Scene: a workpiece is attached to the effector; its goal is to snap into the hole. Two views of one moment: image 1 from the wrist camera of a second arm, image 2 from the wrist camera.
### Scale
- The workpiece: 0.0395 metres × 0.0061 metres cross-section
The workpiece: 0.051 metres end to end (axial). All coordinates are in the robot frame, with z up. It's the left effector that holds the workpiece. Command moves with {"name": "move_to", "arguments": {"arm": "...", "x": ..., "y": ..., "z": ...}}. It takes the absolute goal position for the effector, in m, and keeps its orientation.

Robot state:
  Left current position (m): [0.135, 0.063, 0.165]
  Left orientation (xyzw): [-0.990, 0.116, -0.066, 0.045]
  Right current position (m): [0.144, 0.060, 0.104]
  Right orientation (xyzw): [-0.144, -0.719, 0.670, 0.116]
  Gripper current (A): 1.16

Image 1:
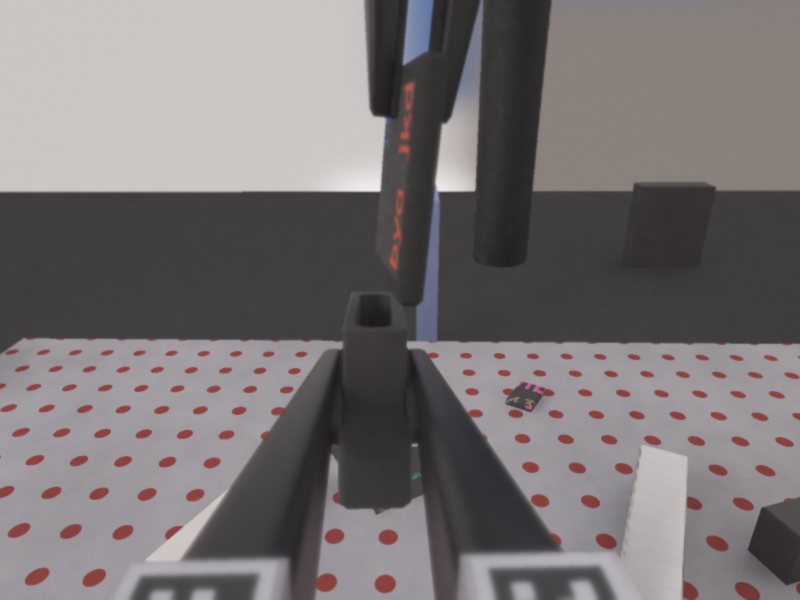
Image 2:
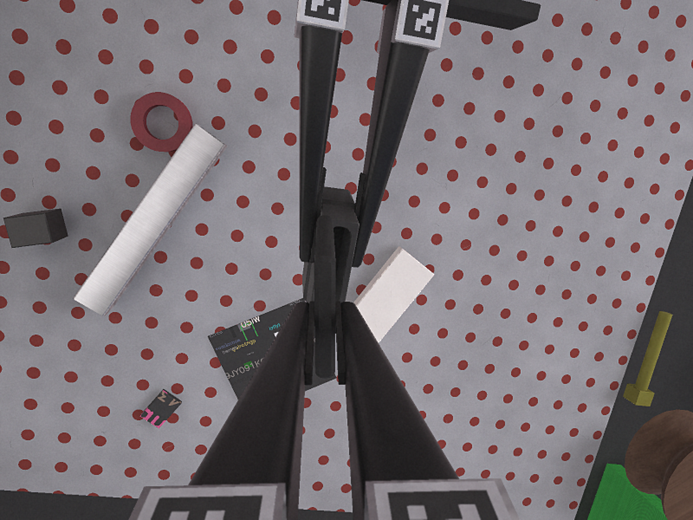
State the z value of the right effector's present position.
0.104
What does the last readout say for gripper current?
1.16 A
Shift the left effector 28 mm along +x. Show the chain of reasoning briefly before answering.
Now at [0.135, 0.063, 0.165]
Move by [0.028, 0.000, 0.000]
x: 0.135 + 0.028 = 0.163
y: 0.063 + 0.000 = 0.063
z: 0.165 + 0.000 = 0.165
Final answer: {"name": "move_to", "arguments": {"arm": "left", "x": 0.163, "y": 0.063, "z": 0.165}}
